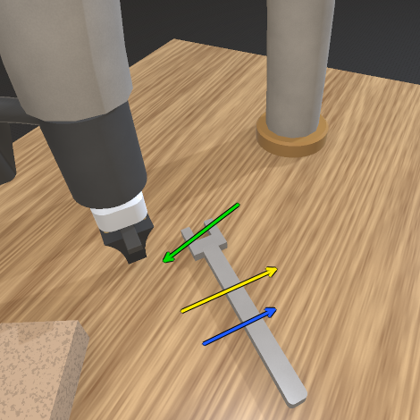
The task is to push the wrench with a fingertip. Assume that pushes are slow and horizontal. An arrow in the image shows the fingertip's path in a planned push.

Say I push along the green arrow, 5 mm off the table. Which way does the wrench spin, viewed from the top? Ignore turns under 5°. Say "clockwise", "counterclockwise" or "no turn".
counterclockwise
